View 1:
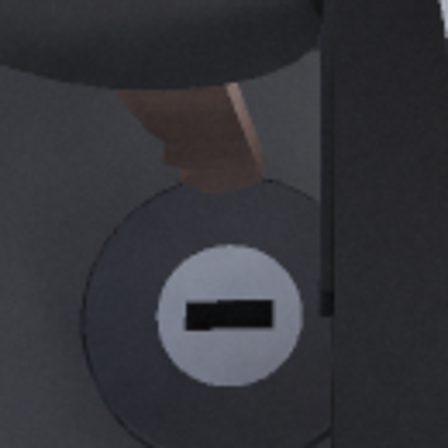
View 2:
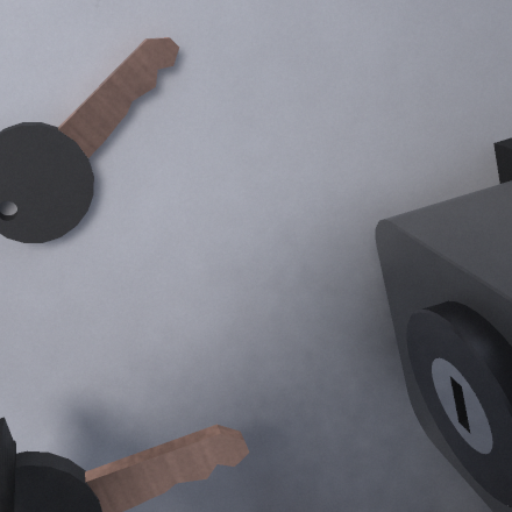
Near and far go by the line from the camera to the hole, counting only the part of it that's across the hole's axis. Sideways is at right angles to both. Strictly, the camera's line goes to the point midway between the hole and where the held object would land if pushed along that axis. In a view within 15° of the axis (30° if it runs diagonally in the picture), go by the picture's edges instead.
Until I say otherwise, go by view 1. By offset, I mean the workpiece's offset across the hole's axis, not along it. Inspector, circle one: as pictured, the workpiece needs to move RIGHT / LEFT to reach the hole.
Left
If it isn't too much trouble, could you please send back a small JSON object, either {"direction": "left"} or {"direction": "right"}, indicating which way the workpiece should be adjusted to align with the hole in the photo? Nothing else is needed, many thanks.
{"direction": "left"}
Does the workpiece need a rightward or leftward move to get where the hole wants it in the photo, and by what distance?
Leftward, 1 mm
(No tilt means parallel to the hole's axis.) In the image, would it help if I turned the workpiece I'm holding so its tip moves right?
No
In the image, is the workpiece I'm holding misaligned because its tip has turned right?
Yes
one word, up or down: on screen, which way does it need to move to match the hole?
down
